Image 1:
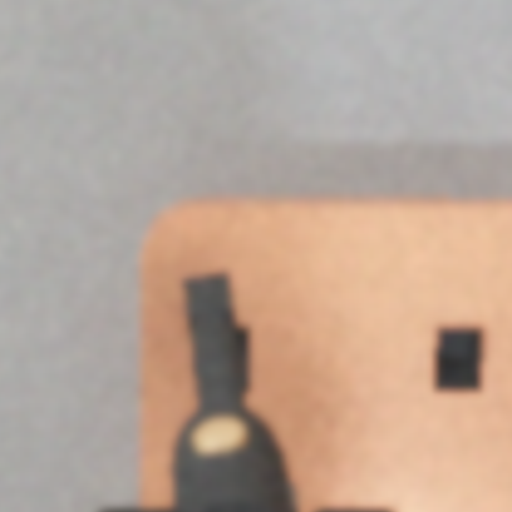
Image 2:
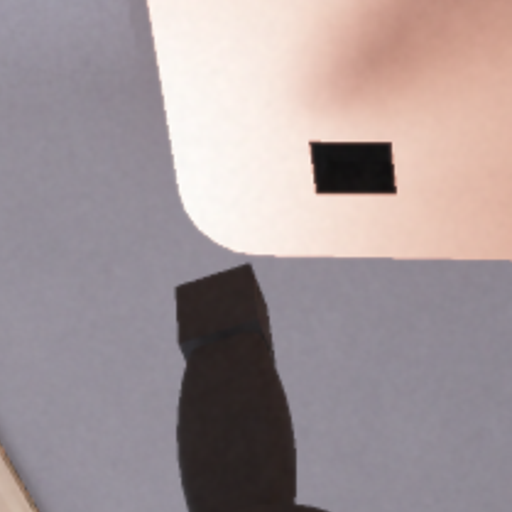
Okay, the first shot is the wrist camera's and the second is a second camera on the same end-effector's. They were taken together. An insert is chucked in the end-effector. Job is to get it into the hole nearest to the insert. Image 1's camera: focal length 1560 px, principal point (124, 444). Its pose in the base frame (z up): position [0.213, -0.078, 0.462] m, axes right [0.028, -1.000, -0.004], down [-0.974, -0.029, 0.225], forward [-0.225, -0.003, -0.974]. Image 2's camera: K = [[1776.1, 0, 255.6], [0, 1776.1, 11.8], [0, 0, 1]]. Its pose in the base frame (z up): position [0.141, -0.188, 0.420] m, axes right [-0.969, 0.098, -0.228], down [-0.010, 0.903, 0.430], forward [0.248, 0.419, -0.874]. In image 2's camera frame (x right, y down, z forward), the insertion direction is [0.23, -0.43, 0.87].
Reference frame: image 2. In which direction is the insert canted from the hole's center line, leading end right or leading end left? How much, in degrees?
16 deg left
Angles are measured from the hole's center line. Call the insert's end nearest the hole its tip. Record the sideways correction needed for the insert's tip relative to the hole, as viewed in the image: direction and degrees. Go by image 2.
Right, 16°
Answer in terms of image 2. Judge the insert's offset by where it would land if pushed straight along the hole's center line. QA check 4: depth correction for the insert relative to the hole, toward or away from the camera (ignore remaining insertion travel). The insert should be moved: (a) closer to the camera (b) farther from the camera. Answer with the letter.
a
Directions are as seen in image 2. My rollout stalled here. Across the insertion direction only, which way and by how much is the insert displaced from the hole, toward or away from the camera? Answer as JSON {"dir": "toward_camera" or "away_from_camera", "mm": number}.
{"dir": "away_from_camera", "mm": 7.1}
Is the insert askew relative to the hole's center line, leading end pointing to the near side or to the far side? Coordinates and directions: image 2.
Far side
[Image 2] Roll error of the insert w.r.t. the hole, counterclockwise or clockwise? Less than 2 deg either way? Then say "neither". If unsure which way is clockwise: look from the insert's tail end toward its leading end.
Counterclockwise
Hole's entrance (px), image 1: (226, 359)
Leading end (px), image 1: (211, 303)
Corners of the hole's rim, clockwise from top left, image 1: (201, 325), (251, 325), (250, 392), (200, 392)
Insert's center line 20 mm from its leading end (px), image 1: (220, 384)
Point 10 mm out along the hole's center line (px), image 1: (231, 372)
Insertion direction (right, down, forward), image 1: [0.00, -0.23, 0.97]
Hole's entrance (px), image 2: (352, 168)
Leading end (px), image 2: (221, 295)
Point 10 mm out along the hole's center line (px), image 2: (335, 217)
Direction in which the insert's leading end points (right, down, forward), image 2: [-0.07, -0.40, 0.91]
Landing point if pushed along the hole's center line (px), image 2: (265, 192)
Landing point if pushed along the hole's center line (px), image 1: (203, 282)
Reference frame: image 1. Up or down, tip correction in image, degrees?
Down 17°
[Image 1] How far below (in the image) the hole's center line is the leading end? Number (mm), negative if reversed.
-10.1
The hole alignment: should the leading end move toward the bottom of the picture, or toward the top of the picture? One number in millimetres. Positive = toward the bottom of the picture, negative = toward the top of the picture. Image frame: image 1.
10.1
